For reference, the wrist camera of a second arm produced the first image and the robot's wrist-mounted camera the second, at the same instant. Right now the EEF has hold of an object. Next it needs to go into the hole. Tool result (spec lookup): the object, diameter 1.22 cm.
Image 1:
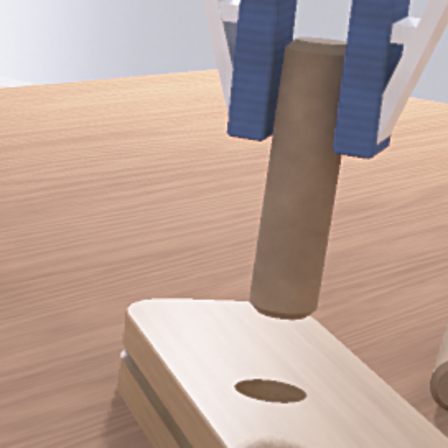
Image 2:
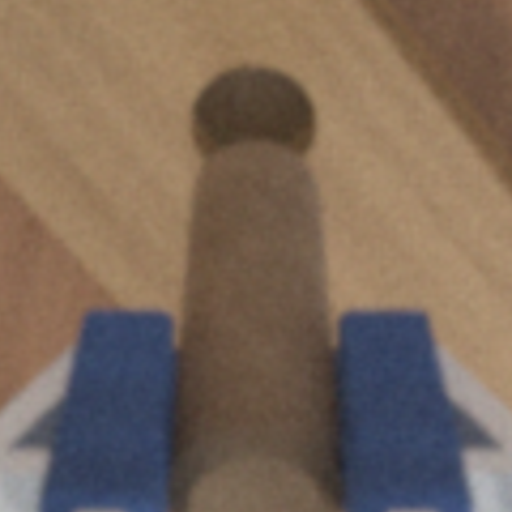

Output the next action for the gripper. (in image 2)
It's lined up and straight, so slide it straight in.
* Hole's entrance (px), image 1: x=270, y=390
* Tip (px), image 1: x=281, y=312
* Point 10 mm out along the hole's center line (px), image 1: x=278, y=338
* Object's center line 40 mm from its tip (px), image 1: x=316, y=86
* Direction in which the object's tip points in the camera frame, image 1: [-0.07, 0.93, 0.36]
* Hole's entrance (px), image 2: x=253, y=124
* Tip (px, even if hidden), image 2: x=255, y=192
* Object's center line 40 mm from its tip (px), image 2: x=255, y=443
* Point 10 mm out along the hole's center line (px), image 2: x=253, y=166
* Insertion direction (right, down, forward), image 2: [0.00, -0.33, 0.94]
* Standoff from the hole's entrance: 15 mm
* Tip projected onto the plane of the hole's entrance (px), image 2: x=255, y=128
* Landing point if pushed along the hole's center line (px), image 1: x=269, y=390
